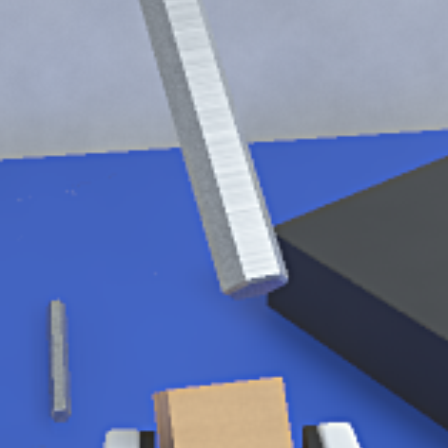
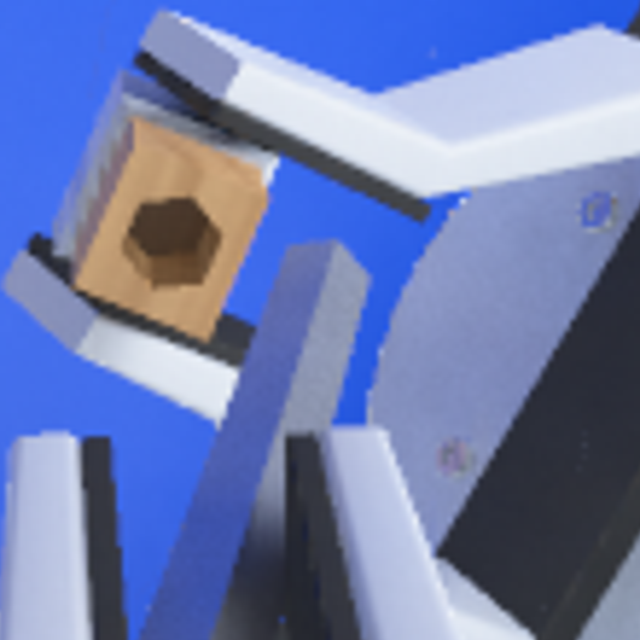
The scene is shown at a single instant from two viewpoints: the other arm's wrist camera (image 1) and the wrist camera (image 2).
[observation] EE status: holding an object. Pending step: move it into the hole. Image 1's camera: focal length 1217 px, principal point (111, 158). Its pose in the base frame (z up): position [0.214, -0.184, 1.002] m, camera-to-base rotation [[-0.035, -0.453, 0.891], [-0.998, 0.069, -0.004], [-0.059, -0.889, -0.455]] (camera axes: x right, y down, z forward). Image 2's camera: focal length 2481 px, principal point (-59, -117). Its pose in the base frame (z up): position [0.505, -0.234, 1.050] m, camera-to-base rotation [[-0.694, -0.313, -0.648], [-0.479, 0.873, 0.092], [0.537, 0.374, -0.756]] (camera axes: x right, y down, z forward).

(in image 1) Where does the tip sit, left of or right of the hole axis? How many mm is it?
7 mm right
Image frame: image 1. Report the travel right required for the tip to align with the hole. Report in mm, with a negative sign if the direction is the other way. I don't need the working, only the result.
-7
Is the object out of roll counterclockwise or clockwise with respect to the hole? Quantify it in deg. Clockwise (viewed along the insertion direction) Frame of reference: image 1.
3.3 deg counterclockwise
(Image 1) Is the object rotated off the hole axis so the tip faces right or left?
right
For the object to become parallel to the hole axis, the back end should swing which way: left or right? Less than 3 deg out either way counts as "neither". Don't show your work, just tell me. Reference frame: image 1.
right
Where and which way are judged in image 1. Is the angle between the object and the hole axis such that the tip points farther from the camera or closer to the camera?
closer
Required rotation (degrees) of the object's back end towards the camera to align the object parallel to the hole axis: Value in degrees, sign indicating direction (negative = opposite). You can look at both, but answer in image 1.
8.8
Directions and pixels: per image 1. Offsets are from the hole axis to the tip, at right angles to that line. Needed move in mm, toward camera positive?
-10 mm
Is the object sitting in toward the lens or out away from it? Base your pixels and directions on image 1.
in
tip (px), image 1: (256, 289)
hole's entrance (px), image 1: (215, 385)
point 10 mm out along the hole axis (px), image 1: (204, 306)
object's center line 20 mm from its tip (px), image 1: (212, 140)
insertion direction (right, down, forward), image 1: [0.12, 0.97, -0.21]
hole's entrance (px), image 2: (171, 243)
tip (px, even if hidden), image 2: (321, 281)
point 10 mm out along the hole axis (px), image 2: (176, 275)
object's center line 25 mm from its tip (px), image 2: (287, 385)
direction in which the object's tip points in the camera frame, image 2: [0.25, -0.16, 0.96]
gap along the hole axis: 10 mm
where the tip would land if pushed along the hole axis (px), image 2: (308, 247)
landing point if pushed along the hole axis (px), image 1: (269, 377)
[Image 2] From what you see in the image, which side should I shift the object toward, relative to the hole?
The left
